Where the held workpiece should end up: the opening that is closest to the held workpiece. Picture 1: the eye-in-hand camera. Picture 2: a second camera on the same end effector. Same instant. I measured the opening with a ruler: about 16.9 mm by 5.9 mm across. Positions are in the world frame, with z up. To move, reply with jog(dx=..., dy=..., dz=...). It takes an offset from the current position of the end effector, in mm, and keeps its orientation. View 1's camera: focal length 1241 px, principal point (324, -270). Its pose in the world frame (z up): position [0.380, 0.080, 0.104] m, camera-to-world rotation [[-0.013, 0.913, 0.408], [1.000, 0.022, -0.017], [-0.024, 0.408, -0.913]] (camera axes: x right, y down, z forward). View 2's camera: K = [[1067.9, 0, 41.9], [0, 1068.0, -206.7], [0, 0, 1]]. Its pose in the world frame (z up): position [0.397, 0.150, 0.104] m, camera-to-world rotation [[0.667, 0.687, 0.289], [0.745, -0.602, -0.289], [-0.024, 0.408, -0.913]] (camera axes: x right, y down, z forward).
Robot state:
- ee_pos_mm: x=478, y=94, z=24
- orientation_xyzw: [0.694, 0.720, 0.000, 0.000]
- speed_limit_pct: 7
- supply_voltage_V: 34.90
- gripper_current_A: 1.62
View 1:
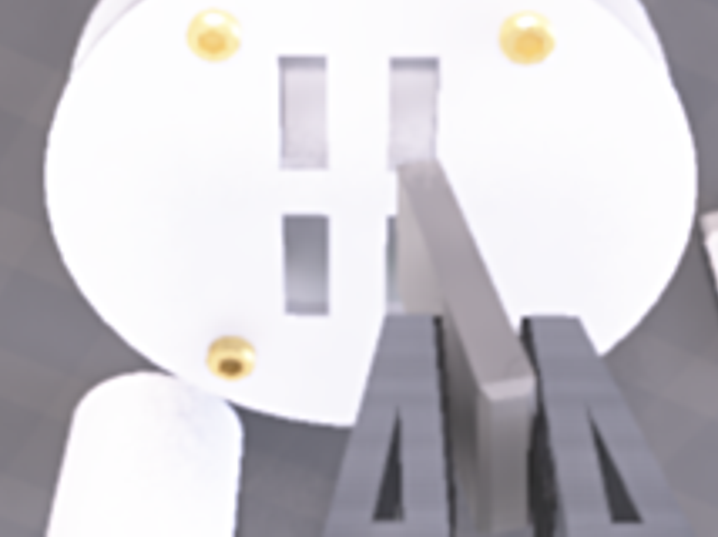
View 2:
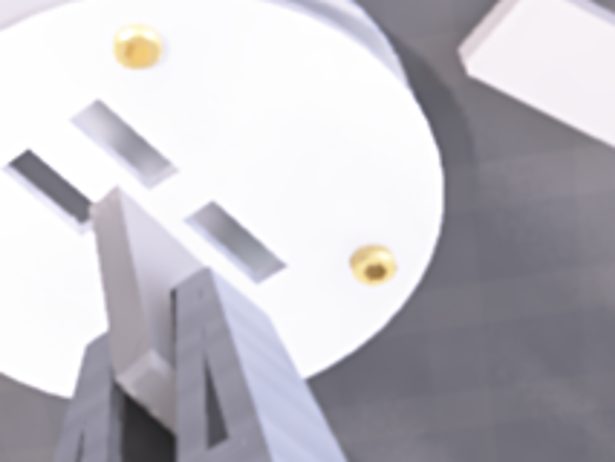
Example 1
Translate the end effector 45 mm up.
jog(dx=0, dy=0, dz=45)
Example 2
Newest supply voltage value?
34.90 V
